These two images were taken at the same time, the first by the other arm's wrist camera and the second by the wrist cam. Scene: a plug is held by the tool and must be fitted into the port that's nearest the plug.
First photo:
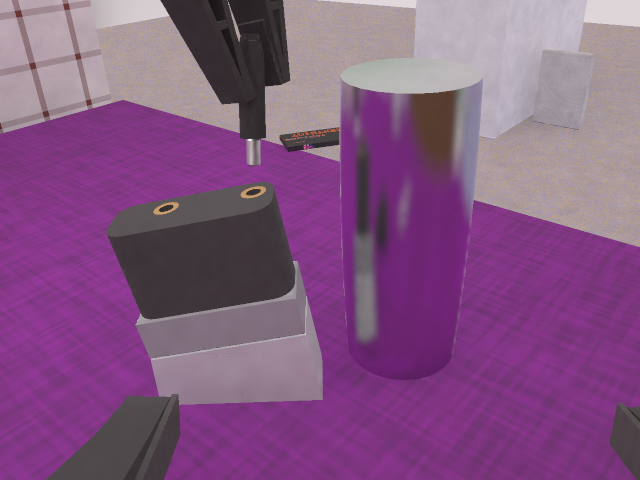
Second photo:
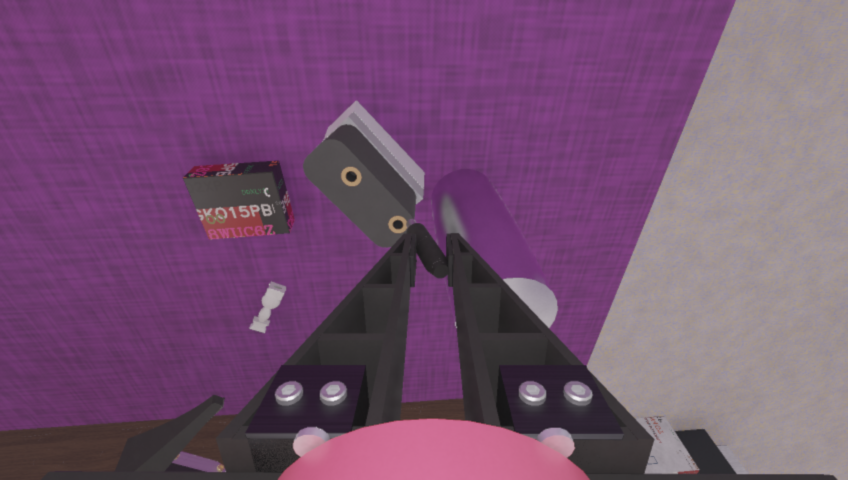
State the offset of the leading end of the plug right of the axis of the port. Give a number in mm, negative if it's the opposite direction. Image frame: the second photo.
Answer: +6

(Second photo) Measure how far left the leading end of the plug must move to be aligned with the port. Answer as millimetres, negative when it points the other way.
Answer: +6

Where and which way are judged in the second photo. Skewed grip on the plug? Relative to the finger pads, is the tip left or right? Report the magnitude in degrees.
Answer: left, 17°

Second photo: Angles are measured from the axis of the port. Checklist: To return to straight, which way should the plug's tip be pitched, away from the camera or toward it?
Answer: The tip should be pitched 3° toward the camera.

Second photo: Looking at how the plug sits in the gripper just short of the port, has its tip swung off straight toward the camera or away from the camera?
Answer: Its tip has swung 3° away from the camera.

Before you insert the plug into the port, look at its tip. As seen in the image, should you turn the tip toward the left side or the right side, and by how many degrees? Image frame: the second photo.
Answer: The right side, 17 degrees

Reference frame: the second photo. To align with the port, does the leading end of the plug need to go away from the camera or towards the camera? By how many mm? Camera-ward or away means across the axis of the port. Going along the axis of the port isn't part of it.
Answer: away, 5 mm

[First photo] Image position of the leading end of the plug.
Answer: (253, 165)

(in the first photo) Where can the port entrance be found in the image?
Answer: (253, 192)

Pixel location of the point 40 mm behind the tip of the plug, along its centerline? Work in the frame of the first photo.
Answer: (250, 59)

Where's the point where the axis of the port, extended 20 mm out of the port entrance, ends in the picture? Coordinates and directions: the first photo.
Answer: (240, 144)

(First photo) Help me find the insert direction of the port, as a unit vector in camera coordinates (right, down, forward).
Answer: [0.19, 0.85, 0.49]

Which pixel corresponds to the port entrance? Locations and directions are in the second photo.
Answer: (398, 224)

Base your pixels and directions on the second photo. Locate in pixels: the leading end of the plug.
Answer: (410, 223)

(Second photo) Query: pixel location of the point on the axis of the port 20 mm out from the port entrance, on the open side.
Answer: (395, 241)

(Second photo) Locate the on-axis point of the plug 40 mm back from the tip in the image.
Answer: (434, 260)

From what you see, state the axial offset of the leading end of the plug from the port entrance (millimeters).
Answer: 7 mm

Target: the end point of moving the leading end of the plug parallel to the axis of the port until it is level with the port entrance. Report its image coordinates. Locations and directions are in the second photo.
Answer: (411, 217)

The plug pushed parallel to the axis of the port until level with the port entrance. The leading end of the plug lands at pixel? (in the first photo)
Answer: (258, 182)
